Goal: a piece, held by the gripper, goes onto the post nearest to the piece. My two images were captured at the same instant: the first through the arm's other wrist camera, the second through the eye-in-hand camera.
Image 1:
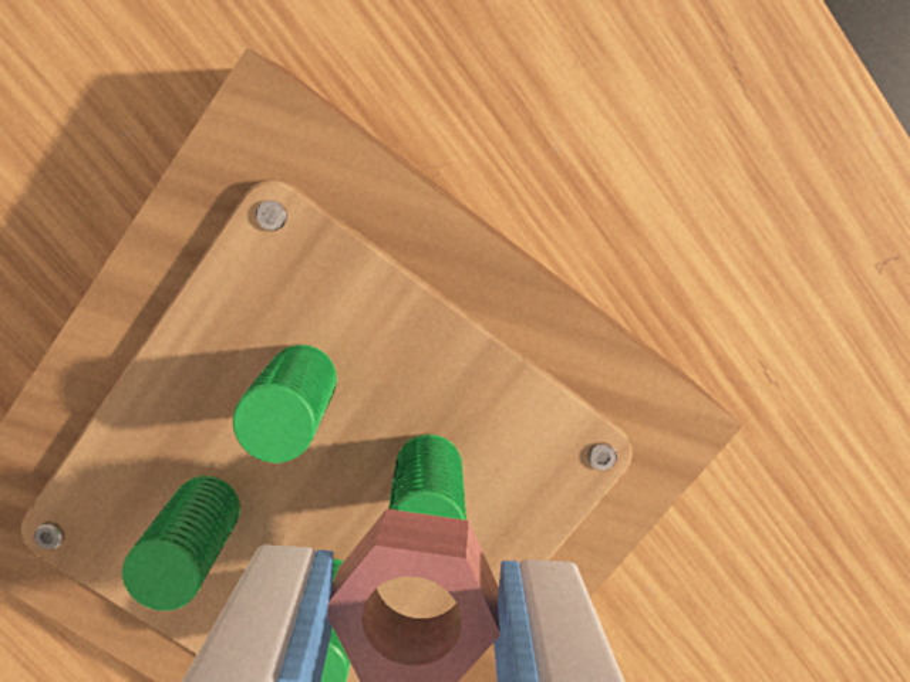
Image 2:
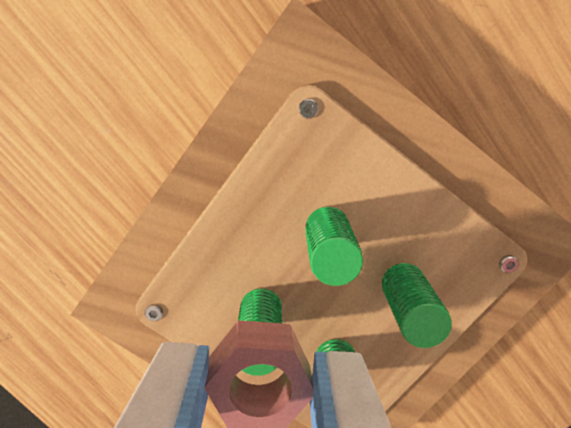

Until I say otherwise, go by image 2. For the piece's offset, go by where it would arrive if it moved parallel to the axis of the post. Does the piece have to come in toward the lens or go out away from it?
out
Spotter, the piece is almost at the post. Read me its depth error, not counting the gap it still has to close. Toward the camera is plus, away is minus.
+3.6 mm
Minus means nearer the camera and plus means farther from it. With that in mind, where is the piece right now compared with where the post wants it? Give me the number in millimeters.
-3.6 mm
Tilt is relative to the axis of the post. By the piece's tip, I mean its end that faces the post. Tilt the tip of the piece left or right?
Right
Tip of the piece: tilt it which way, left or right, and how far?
4° to the right
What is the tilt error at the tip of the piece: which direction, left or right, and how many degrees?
Left, 4°
